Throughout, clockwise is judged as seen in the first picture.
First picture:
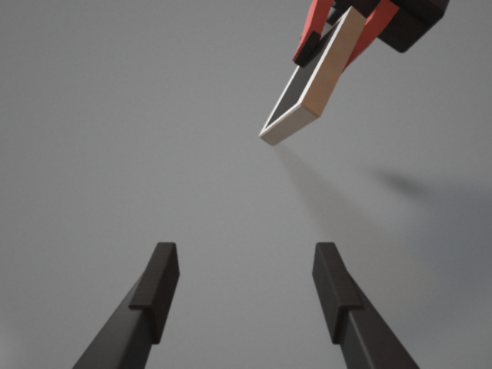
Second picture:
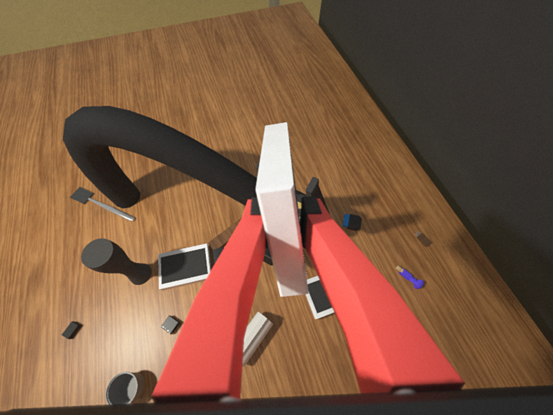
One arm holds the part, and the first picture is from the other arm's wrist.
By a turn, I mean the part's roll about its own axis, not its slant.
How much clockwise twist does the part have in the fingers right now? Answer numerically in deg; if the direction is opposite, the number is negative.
9
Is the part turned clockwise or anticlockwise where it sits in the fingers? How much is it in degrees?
9° clockwise
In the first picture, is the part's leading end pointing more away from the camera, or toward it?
toward
